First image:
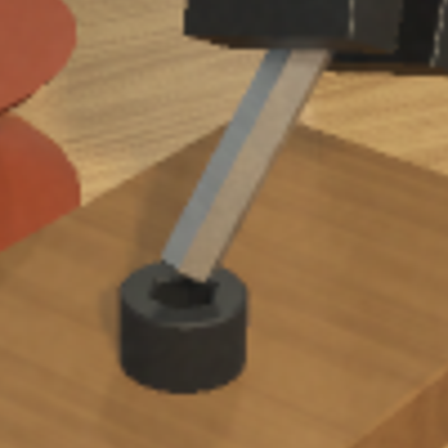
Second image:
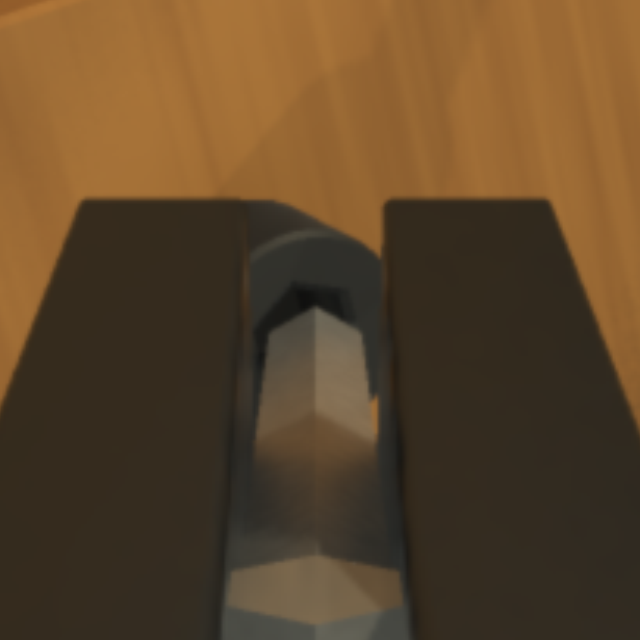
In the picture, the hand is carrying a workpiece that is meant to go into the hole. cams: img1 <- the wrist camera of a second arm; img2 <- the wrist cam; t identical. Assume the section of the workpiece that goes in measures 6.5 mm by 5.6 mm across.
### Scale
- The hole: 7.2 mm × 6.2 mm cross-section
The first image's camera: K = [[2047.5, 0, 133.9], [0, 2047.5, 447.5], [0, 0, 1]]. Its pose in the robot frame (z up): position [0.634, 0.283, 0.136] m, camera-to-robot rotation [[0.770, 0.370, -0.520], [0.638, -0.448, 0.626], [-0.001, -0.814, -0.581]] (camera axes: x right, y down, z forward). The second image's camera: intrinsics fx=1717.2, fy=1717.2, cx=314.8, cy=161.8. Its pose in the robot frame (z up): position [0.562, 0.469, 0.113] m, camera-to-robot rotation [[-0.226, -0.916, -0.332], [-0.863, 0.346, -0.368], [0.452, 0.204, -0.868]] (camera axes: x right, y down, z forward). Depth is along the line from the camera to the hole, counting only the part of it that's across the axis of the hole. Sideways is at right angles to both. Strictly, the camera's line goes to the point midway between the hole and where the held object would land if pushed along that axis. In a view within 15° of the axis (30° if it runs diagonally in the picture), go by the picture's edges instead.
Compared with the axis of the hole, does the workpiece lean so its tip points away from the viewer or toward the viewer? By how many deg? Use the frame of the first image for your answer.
toward, 11 deg
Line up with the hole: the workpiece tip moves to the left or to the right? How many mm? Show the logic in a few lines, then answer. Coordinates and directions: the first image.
Tip at (186, 269), hole at (183, 290)
Gap along the axis ≈ 2.3 mm
Pushed straight in, it lands at (185, 287)
Its miss has a component of 2.4 px to the right
Scale that way ≈ 9.21 px/mm
Offset = 2.4 / 9.21 = 0.3 mm
So: left, 0.3 mm
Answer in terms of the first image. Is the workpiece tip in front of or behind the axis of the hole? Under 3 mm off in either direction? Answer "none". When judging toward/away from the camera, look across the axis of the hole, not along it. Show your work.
The first image: tip at (186, 269), hole at (183, 290)
The second image: tip at (315, 357), hole at (306, 340)
Let g be the gap along the axis, d the offset away from the first image's camera, and s the offset to the right in the first image
s ≈ 0.3 mm
In the first image it looks 2.2 mm out along the axis: 0.86 g + 0.52 d = 2.2
In the second image it looks 0.6 mm across the axis (down is positive): 1.0 d + 0.01 s = 0.6
Solving: g = 2.2 mm, d = 0.6 mm
So: none
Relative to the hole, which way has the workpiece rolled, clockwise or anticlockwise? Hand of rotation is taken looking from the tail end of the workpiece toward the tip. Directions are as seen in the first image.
clockwise
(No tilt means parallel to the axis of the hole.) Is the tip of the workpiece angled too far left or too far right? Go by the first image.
Too far left
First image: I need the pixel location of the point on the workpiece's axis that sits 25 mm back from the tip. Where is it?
(293, 64)
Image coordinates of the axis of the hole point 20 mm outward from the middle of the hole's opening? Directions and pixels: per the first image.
(185, 123)
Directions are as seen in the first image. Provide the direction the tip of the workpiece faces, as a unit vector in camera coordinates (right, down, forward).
[-0.44, 0.81, 0.38]
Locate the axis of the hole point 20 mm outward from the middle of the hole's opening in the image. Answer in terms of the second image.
(476, 452)
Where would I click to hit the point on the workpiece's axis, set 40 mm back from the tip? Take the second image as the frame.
(315, 583)
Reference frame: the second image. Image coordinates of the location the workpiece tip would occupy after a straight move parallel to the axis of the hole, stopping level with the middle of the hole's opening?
(298, 346)
